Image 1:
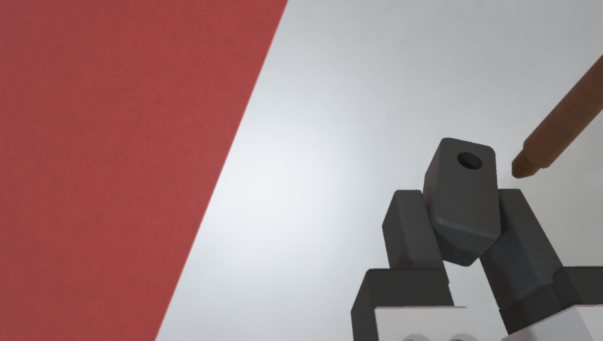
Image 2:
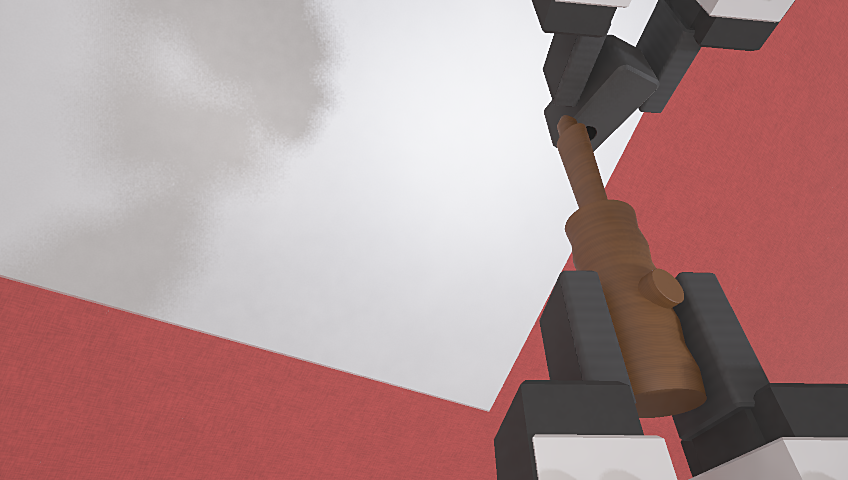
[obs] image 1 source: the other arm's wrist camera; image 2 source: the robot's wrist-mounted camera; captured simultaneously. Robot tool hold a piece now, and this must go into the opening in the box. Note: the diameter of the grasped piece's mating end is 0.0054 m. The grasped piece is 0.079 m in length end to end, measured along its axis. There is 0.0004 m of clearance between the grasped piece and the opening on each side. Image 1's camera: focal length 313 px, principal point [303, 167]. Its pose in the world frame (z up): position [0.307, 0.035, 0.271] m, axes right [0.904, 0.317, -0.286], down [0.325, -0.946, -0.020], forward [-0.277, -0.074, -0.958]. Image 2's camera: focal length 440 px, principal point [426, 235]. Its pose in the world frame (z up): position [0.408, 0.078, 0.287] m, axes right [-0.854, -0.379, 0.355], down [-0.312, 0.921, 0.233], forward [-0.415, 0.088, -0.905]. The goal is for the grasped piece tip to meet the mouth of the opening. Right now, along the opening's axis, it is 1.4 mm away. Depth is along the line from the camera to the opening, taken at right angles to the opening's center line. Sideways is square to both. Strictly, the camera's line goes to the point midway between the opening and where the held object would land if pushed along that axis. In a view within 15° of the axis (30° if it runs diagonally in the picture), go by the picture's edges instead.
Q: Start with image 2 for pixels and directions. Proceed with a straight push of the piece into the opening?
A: Not yet. Swing the piece's tail end 2 degrees further from the camera, pivoting on its tip. Move the piece 3.8 mm to the right and 10.1 mm further from the camera. Then guide it straight in.
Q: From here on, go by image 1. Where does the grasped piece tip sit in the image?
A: [516, 174]
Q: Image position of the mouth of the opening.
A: [469, 160]
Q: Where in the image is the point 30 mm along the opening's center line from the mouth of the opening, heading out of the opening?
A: [533, 55]
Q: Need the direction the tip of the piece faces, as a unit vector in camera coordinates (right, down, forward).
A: [-0.02, 0.62, 0.78]
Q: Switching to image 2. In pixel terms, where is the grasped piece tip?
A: [564, 118]
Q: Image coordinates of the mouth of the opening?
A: [585, 135]
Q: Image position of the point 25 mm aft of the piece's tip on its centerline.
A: [585, 180]
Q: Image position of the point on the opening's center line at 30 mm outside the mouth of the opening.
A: [613, 212]
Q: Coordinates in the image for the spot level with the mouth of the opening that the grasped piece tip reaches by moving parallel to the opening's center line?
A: [563, 115]
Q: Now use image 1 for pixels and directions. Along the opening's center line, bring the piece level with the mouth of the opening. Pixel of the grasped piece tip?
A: [513, 178]
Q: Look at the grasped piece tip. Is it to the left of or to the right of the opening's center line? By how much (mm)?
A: 10.7 mm right
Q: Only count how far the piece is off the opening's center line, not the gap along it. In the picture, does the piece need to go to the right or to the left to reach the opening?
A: It needs to go to the left.
